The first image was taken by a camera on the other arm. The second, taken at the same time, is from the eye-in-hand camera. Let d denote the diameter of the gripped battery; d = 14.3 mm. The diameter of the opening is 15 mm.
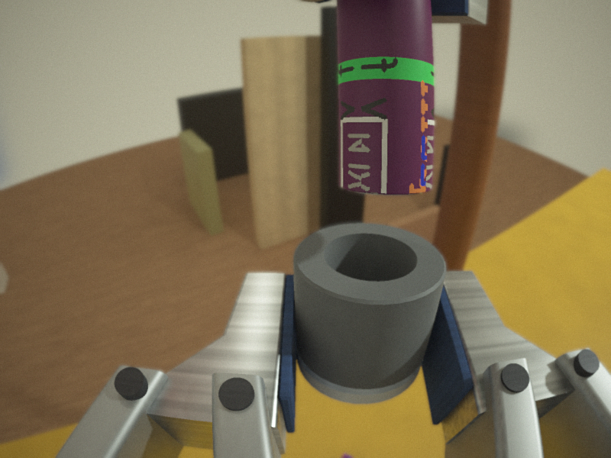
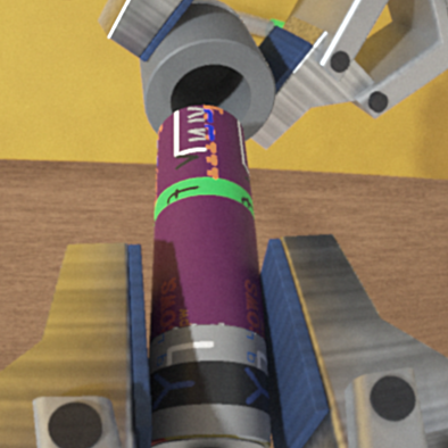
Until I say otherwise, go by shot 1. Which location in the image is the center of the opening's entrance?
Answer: [370, 254]
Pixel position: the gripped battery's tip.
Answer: [385, 187]
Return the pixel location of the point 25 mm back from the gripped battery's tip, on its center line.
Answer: [384, 26]
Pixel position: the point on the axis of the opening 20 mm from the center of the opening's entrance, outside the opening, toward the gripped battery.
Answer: [380, 126]
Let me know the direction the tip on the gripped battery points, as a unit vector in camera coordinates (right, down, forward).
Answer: [0.02, 0.96, 0.29]
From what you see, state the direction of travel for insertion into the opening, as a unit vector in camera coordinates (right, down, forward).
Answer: [0.00, 0.89, 0.46]
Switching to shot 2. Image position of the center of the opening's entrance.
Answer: [211, 100]
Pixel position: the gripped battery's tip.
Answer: [200, 137]
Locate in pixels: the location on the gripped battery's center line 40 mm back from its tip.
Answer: [207, 371]
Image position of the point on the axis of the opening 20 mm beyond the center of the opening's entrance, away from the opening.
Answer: [232, 169]
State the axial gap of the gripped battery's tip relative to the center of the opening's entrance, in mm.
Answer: 10.1 mm
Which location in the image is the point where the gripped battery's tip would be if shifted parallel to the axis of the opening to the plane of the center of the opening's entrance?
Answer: [193, 105]
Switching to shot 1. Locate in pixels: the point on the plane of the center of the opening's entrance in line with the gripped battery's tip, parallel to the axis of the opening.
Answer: [380, 246]
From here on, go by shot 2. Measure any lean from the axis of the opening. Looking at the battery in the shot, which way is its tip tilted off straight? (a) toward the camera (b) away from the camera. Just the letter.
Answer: a
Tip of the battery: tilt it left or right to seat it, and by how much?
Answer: Left by 7.7°
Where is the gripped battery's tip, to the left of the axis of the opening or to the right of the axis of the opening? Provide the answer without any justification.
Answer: Left
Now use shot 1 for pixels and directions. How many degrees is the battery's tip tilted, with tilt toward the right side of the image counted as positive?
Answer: 3.0°
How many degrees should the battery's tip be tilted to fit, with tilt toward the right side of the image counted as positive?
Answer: -3.0°
